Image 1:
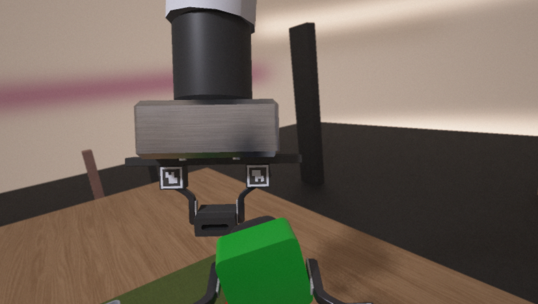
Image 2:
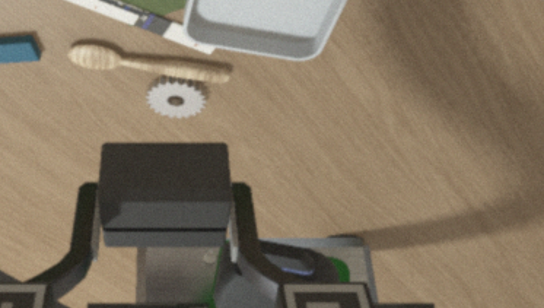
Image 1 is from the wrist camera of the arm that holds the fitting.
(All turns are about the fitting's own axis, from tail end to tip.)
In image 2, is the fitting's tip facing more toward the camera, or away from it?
toward
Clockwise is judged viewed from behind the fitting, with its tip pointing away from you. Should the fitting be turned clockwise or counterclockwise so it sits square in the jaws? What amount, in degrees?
14° clockwise
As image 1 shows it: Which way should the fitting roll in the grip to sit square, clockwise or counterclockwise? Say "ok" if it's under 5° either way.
clockwise
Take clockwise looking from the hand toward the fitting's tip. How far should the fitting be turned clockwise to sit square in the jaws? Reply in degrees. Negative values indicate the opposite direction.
14
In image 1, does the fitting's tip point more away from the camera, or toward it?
away
